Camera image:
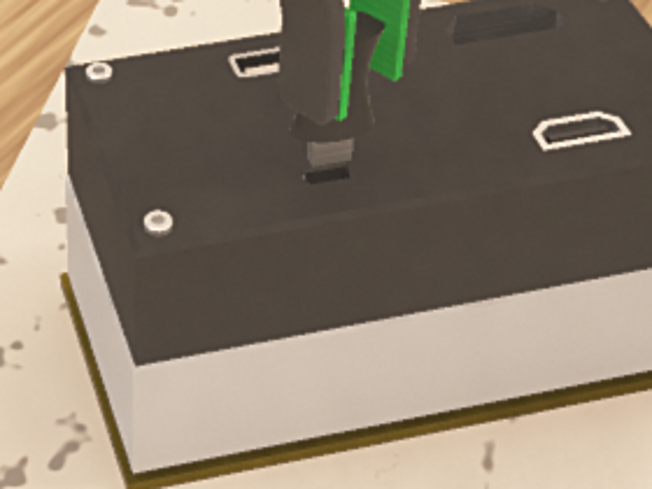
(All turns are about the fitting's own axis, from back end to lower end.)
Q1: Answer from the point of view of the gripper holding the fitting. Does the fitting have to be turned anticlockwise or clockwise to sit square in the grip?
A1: Anticlockwise

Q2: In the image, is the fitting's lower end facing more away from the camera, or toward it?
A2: Away
